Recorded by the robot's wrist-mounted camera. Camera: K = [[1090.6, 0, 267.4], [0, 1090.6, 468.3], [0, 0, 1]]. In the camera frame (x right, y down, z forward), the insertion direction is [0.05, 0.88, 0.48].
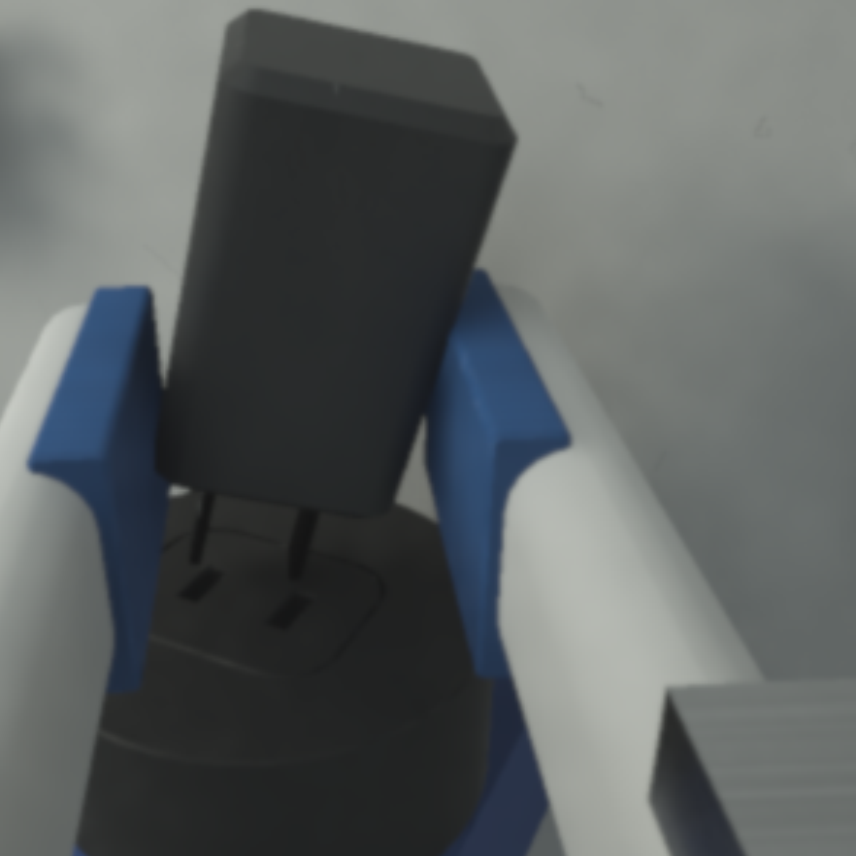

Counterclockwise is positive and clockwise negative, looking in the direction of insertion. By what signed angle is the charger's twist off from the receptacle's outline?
+30°
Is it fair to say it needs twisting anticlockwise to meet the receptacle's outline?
No
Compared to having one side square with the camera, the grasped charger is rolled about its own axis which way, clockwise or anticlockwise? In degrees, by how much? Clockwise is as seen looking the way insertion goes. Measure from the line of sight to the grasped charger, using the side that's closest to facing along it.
anticlockwise, 7°
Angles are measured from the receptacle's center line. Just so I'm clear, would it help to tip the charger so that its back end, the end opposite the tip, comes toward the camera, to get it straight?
No
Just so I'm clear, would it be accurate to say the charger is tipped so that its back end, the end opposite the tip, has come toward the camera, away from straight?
Yes
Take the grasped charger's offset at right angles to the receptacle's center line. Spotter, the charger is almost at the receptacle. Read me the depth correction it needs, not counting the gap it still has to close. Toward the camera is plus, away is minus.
+5.2 mm
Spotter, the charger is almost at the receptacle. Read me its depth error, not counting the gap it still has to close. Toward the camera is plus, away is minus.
-5.2 mm
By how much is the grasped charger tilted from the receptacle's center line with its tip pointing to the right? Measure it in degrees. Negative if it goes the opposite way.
-14
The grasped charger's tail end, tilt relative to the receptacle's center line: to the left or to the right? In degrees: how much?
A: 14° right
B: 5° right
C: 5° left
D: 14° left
A
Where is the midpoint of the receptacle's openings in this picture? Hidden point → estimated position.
[246, 595]
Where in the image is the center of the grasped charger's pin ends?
[244, 558]
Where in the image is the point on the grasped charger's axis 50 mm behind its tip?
[336, 190]
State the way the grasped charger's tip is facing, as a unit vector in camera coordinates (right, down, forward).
[-0.20, 0.80, 0.57]
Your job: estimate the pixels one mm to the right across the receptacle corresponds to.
8.0
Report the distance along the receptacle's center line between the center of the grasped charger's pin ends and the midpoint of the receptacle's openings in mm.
2.1 mm
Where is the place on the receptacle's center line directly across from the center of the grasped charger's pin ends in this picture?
[245, 581]
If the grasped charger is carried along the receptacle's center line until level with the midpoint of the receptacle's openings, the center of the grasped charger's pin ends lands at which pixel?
[245, 572]
